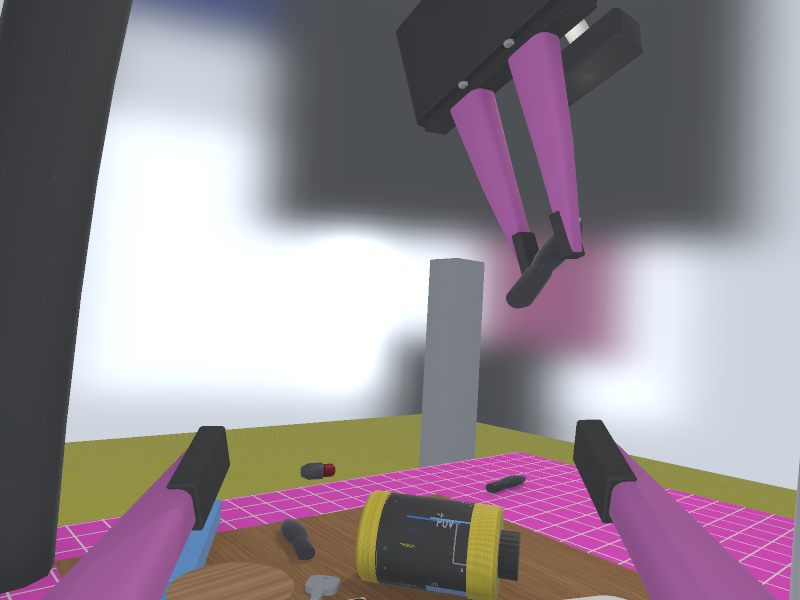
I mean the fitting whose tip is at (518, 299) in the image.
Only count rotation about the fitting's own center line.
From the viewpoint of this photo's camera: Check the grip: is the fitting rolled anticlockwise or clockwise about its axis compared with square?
Clockwise
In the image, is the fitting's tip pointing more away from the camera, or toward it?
Toward
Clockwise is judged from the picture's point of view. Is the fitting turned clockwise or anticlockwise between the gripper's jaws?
Clockwise
